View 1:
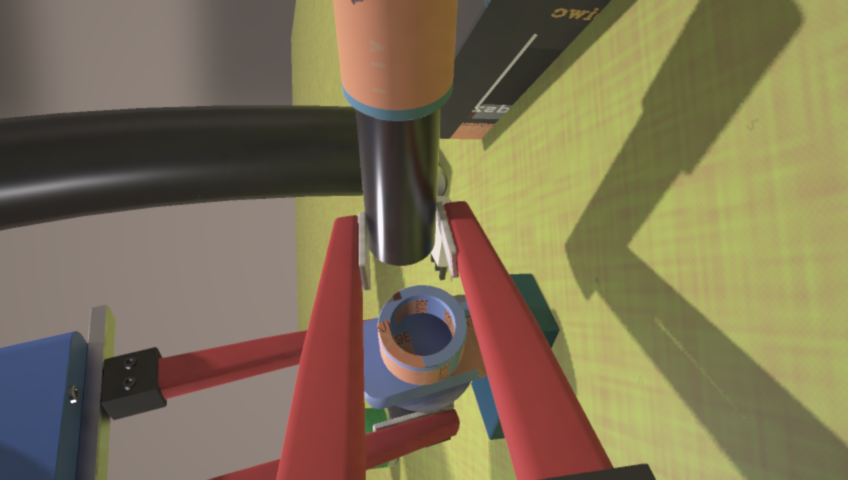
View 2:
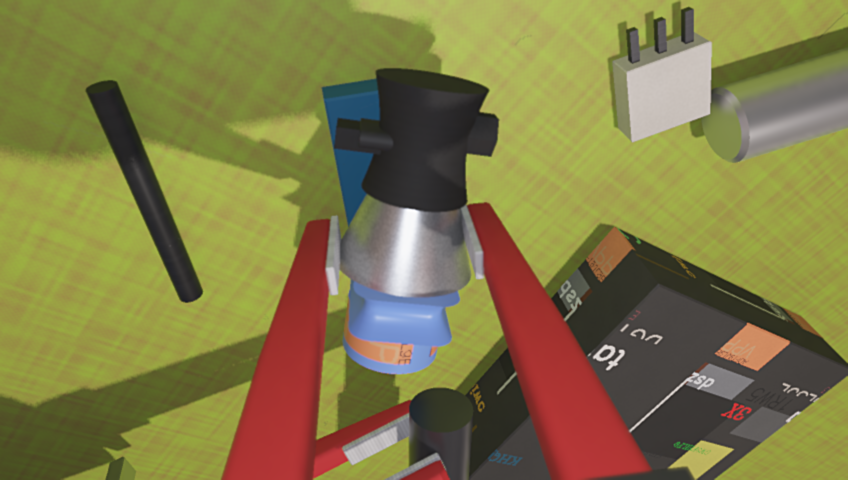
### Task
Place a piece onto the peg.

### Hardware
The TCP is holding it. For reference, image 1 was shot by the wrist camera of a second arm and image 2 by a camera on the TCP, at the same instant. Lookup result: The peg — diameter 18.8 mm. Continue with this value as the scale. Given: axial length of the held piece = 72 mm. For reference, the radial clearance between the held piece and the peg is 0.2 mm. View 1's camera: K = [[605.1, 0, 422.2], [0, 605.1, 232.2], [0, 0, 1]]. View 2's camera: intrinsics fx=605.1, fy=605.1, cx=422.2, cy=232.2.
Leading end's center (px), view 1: (422, 324)
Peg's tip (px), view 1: (401, 239)
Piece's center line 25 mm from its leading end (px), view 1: (421, 355)
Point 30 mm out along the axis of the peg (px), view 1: (402, 301)
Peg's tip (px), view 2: (441, 408)
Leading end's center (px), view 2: (389, 345)
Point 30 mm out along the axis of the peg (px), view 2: (444, 323)
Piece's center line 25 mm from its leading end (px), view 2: (402, 264)
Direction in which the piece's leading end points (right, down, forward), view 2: [-0.16, 0.91, 0.39]
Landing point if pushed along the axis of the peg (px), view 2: (390, 407)
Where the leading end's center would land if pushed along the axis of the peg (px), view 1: (423, 278)
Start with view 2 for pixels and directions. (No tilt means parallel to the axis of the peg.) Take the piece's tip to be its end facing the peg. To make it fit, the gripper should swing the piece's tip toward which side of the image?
Right
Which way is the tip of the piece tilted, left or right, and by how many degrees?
Left, 8 degrees
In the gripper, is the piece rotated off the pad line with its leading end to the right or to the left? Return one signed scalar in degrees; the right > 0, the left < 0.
-14
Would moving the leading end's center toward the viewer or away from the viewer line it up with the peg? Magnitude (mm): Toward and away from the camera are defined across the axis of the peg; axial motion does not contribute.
0 mm
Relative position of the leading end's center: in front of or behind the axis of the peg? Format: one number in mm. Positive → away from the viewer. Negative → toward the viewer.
0
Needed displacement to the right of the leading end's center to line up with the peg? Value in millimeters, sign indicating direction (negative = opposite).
15
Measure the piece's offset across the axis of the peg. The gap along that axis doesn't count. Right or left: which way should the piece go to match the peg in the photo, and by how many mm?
Right, 15 mm
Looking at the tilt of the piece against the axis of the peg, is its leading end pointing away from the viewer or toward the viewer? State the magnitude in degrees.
3° toward
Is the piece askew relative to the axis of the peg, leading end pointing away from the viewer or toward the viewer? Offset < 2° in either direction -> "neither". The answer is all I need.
Toward
